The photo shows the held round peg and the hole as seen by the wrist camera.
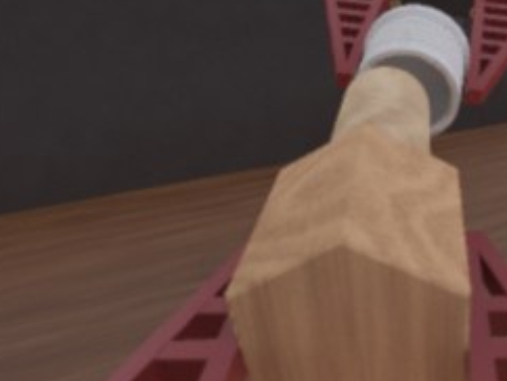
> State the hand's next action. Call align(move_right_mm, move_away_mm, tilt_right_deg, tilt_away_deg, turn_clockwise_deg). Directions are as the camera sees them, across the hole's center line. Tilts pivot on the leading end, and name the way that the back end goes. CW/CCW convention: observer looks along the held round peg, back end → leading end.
align(4.3, -1.8, -4, 11, 0)
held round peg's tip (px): (386, 108)
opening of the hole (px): (406, 97)
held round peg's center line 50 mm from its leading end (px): (370, 217)
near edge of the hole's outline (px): (417, 59)
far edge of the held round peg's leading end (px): (377, 144)
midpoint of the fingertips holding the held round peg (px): (370, 241)
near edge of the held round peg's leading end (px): (396, 68)
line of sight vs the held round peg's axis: 24°
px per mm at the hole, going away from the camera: 3.1
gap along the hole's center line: 5 mm
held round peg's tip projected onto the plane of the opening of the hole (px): (389, 98)
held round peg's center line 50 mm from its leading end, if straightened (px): (343, 250)
